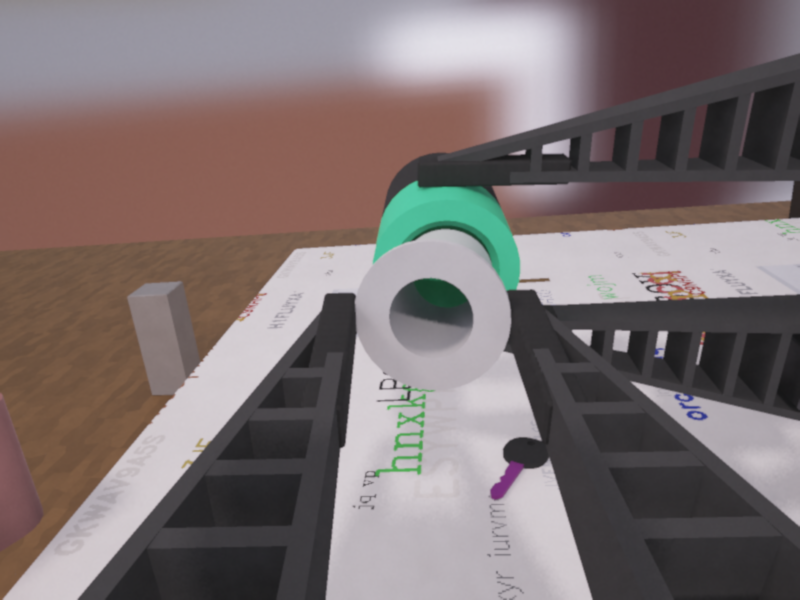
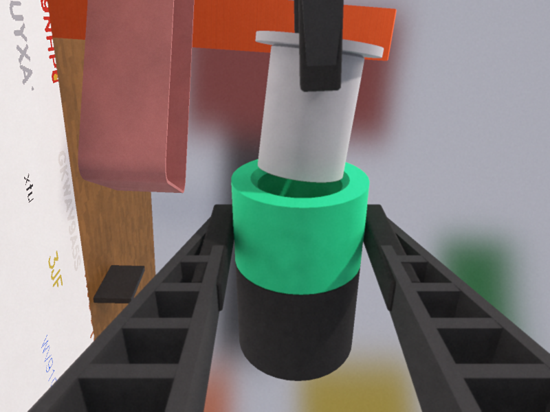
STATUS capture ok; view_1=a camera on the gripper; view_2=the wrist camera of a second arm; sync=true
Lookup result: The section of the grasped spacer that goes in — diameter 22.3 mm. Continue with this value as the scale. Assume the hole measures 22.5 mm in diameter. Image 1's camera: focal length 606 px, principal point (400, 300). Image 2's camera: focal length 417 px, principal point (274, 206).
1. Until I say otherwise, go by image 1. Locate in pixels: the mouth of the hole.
(445, 272)
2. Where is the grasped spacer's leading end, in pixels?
(446, 275)
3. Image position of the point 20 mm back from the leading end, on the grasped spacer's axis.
(437, 300)
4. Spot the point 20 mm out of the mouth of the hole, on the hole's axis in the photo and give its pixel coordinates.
(449, 307)
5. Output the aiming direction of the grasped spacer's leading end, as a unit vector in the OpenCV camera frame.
[0.16, -0.30, 0.94]
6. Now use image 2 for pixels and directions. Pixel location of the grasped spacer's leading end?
(300, 169)
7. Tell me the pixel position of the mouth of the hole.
(299, 177)
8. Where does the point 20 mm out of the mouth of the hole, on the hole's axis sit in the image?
(302, 100)
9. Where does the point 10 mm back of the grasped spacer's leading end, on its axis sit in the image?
(305, 131)
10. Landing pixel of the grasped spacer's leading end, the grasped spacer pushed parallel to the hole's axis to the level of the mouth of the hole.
(299, 177)
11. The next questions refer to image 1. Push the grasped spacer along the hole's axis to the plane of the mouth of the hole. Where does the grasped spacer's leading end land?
(445, 271)
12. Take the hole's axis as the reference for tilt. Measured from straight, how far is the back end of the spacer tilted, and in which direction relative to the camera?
8°, toward the camera
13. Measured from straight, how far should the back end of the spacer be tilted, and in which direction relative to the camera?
8°, away from the camera
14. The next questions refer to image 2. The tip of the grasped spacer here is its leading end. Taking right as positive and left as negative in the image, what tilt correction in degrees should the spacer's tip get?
7°
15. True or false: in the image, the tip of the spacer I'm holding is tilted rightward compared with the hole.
False
